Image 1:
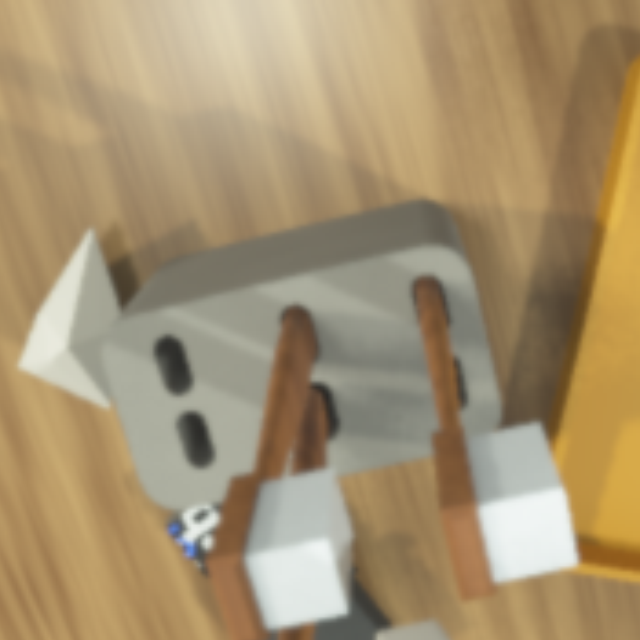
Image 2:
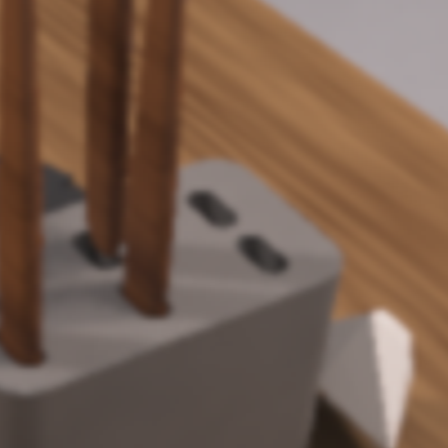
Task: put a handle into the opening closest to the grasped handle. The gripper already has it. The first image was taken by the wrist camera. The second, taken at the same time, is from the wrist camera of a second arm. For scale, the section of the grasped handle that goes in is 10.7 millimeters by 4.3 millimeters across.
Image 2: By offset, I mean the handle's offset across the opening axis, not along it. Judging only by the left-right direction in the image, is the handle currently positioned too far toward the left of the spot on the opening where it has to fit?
No

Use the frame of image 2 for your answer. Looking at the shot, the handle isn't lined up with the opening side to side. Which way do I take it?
Left

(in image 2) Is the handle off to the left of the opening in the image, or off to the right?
It's off to the right.
